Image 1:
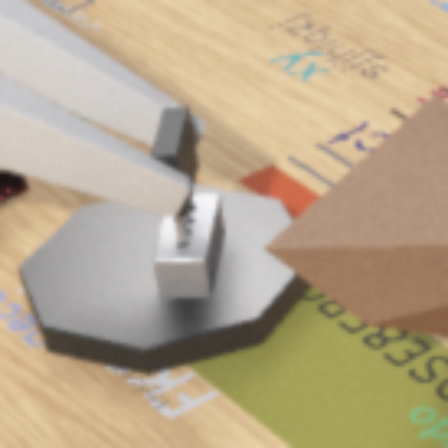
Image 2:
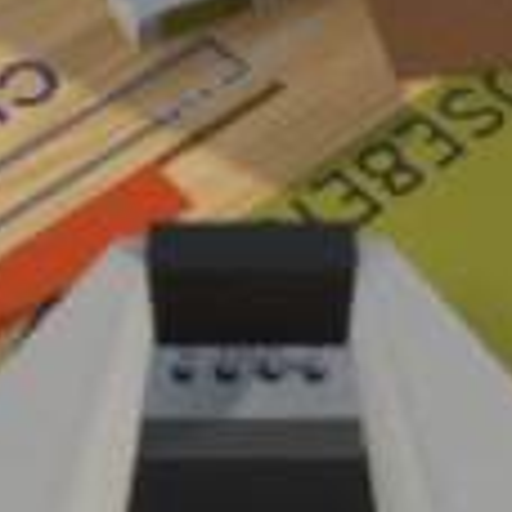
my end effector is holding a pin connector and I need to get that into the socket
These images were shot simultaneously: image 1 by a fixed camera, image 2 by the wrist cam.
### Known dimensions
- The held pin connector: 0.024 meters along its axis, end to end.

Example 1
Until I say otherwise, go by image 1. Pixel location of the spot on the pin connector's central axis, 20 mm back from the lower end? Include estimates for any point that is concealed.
x=172, y=147

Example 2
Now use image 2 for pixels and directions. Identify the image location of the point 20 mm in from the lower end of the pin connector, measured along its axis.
x=251, y=267

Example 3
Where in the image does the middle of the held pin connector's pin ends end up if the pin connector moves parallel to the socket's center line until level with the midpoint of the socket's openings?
x=251, y=370

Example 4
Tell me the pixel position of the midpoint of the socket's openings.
x=248, y=371

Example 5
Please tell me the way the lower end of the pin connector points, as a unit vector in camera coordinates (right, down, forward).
[0.00, 0.55, 0.84]

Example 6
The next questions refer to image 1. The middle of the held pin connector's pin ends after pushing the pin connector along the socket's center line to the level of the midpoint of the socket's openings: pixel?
x=186, y=227

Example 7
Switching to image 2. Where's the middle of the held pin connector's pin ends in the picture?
x=251, y=364

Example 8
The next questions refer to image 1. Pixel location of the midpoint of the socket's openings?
x=186, y=226

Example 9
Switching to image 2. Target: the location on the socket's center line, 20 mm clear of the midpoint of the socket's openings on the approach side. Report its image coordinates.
x=248, y=276

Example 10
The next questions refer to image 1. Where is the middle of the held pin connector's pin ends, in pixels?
x=185, y=221

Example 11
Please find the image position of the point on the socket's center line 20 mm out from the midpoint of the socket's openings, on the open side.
x=173, y=152

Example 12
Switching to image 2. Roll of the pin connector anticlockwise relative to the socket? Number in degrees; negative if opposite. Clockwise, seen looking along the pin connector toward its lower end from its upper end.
0
